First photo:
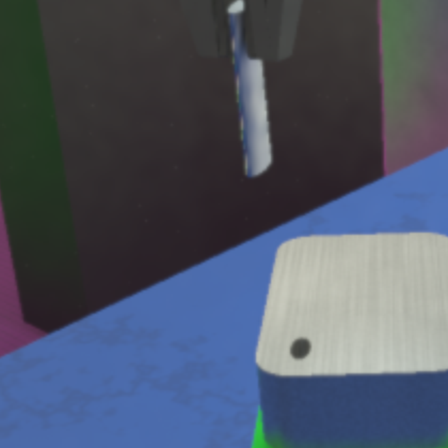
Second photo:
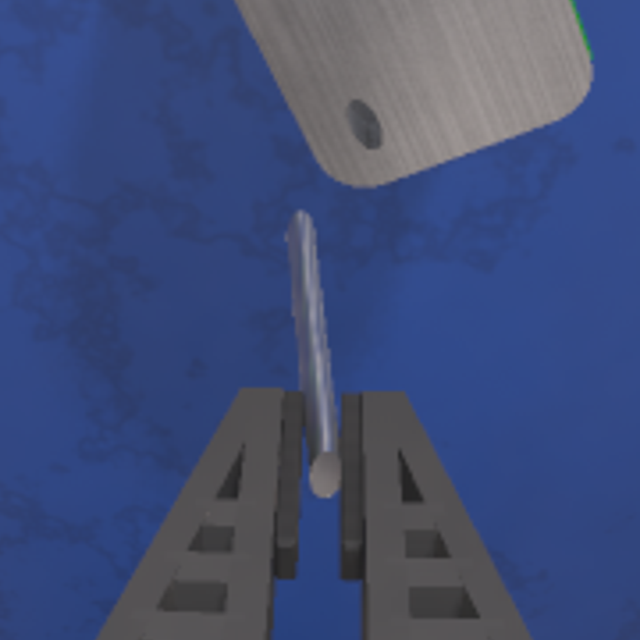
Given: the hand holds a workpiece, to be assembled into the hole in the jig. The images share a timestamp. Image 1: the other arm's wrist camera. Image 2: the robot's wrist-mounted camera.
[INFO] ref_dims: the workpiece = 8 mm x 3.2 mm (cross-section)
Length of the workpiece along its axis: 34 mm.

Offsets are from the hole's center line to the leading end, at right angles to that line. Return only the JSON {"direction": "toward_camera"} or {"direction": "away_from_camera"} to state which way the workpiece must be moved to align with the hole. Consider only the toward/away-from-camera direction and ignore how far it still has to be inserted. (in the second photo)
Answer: {"direction": "away_from_camera"}

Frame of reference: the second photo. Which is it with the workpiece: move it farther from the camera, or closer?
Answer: Move it farther from the camera, 5.0 mm.

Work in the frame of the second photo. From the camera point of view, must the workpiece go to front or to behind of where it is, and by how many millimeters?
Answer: To behind, 5.0 mm

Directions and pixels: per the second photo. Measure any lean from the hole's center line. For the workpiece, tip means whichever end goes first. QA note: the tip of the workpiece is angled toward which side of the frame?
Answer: Left

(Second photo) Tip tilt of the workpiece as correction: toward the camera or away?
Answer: As correction, the tip should be tilted 10° away from the camera.

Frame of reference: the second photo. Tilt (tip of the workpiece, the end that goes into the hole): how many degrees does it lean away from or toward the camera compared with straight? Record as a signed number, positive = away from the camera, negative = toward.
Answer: -10°

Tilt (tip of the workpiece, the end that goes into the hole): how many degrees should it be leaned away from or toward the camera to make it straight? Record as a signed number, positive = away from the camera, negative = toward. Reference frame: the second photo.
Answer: 10°

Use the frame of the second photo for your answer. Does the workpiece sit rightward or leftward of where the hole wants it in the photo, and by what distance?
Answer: Leftward, 8.9 mm

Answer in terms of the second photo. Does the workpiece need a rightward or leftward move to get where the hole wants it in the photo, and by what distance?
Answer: Rightward, 8.9 mm

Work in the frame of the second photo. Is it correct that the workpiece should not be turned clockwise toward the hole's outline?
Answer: Yes

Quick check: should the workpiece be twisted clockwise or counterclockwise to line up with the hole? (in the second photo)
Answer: counterclockwise
